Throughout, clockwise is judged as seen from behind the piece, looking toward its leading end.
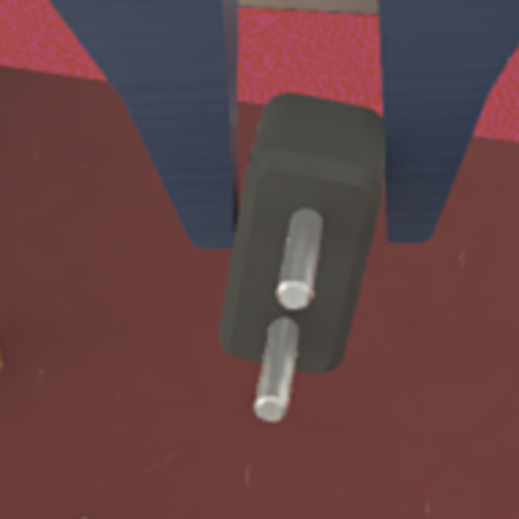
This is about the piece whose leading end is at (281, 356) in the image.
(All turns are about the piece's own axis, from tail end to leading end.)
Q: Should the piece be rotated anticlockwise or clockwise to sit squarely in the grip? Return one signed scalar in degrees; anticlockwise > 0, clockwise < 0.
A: -14

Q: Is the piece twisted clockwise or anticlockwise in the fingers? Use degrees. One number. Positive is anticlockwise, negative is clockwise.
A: 14
